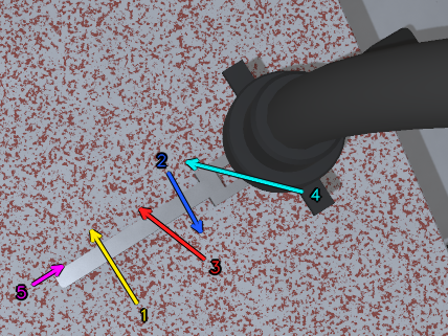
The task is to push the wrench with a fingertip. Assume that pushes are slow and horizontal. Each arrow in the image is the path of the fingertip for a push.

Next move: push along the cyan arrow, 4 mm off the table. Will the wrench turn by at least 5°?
Yes
